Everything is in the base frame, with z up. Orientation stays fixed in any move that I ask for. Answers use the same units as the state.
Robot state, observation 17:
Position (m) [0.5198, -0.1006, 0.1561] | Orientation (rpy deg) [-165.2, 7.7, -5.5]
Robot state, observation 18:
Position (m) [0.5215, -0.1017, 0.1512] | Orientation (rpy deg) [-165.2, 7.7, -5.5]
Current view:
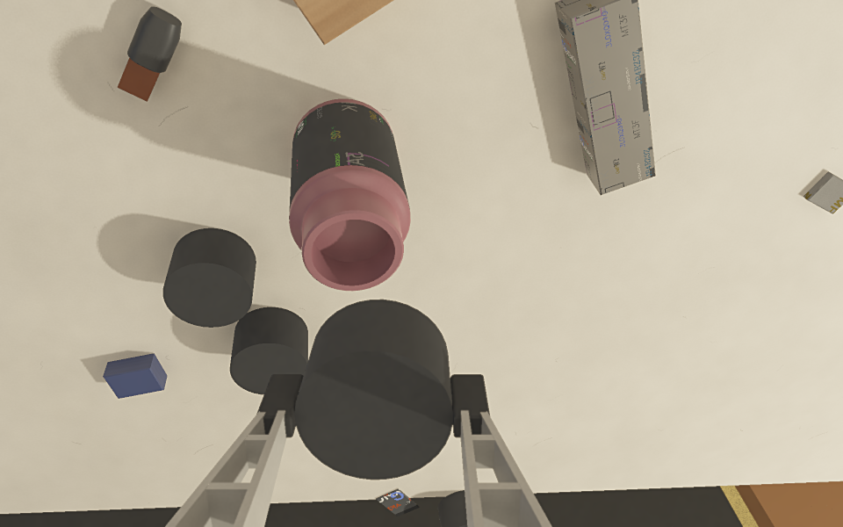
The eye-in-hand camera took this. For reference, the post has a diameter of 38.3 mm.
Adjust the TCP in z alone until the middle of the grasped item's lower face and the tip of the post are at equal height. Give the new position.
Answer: [0.5215, -0.1017, 0.0970]
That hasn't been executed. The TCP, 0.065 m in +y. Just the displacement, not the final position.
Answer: [0.0000, 0.0650, 0.0000]
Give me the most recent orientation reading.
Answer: [-165.2, 7.7, -5.5]
